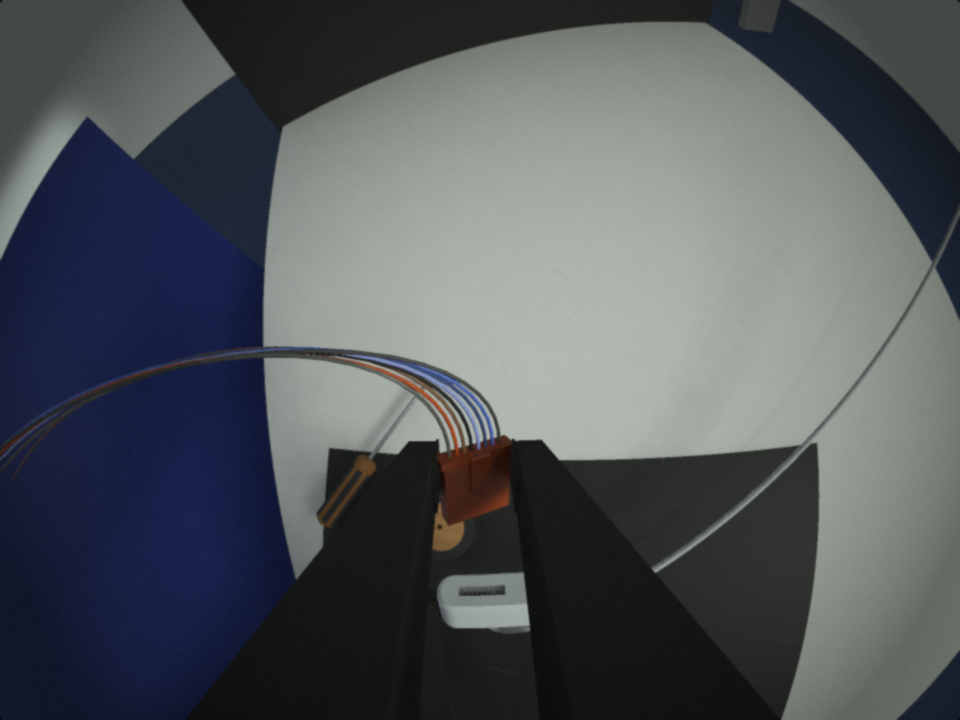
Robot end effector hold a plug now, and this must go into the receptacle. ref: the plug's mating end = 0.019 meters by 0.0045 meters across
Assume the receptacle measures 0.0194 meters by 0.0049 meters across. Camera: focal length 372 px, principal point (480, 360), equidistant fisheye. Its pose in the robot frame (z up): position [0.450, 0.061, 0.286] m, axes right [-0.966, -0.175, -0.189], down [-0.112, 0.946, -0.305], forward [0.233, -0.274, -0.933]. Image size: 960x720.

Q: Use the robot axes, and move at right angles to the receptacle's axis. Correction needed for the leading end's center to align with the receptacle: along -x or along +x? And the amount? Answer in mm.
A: 1 mm +x
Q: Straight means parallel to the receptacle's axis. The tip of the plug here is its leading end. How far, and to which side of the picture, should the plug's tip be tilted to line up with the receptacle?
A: 1.6° to the right
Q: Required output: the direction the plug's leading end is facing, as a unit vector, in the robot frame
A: [-0.02, 0.79, -0.62]
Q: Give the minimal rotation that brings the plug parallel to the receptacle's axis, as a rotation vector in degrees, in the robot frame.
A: [-5, 0, 0]
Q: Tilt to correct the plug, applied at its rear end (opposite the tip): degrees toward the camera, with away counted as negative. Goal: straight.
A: 4.4°
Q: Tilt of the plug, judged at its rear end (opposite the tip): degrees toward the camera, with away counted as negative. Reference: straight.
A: -4.4°
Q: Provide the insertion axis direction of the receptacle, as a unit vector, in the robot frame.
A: [-0.03, 0.73, -0.68]
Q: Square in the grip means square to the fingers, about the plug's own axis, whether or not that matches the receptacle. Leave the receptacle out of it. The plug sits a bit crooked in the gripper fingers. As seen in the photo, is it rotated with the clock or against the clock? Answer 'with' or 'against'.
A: against
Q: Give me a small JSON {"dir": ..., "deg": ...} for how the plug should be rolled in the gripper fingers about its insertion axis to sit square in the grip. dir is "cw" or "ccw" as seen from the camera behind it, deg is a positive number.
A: {"dir": "cw", "deg": 26.5}
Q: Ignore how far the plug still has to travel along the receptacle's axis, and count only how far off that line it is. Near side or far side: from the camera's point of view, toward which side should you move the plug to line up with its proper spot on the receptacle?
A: Far side
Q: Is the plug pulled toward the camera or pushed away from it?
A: pulled
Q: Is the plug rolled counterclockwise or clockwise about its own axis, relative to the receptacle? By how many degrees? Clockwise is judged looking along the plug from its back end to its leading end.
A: 26.5° counterclockwise
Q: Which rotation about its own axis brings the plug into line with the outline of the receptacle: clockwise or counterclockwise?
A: Clockwise
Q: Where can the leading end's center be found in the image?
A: (475, 511)
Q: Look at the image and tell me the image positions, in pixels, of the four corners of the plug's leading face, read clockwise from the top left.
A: (442, 516), (500, 496), (508, 505), (448, 526)
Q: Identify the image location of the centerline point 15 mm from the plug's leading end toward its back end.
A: (475, 470)
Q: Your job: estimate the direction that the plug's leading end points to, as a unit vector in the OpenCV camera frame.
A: [0.00, 0.93, 0.36]
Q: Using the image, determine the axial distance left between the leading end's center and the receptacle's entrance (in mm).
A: 59
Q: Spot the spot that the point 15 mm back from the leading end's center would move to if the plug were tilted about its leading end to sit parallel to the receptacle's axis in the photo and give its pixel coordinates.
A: (473, 473)
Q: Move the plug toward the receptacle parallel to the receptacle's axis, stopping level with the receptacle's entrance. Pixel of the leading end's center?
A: (481, 604)
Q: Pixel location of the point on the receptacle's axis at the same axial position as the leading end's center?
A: (476, 494)
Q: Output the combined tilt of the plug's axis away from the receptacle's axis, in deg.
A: 4.7
